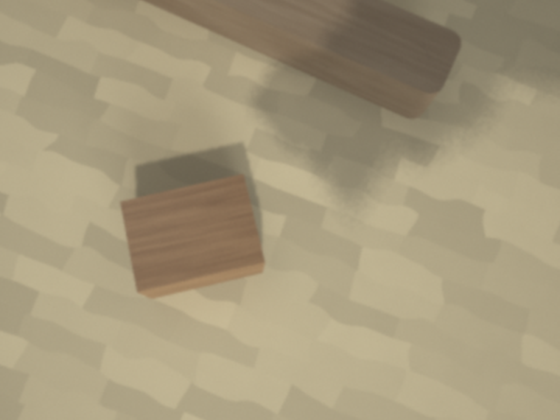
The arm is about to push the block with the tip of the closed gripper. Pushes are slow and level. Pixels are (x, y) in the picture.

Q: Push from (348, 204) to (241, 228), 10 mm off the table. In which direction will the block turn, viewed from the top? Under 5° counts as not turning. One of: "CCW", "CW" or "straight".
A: straight
